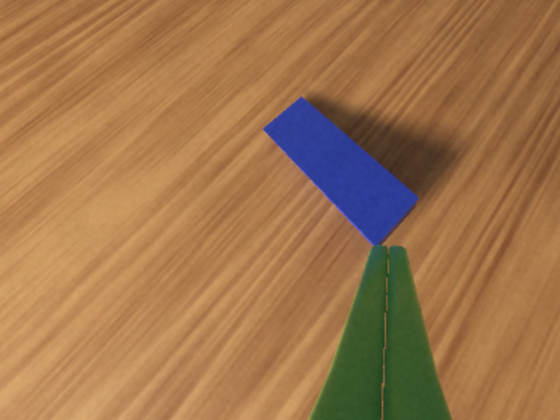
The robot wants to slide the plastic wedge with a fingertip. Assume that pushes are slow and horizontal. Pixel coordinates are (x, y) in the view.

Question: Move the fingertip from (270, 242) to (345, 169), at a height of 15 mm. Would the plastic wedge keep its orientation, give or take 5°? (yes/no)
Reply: no
